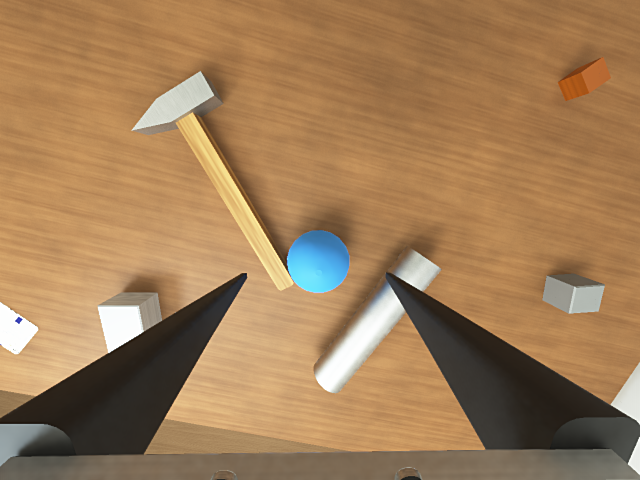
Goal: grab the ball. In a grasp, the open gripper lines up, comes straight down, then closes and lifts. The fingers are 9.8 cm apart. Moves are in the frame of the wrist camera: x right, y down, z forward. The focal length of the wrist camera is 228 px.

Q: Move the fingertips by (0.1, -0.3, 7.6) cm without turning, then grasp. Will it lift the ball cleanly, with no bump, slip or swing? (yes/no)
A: yes

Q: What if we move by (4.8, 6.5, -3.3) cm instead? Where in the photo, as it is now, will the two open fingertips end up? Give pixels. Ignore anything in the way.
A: (314, 399) and (486, 397)

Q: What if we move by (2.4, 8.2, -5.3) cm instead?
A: (261, 466) and (466, 463)

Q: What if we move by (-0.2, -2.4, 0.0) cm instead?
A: (244, 241) and (383, 241)

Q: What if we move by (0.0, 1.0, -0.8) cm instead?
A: (243, 291) and (388, 291)
